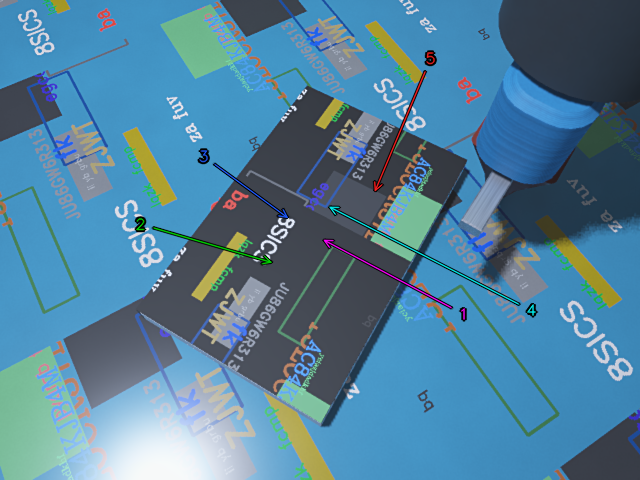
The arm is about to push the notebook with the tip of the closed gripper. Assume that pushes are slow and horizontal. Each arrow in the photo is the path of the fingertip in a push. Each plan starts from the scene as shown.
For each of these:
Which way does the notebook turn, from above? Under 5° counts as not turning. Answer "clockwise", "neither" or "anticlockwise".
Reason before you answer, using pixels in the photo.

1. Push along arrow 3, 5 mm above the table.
Center of mass: (312, 235)
Path: (214, 164) to (287, 217)
The line of the push goes through the center of mass.
That leaves almost no lever to turn it.
Answer: neither

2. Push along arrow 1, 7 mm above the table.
Center of mass: (312, 235)
Path: (451, 307) to (324, 240)
The line of the push goes through the center of mass.
That leaves almost no lever to turn it.
Answer: neither
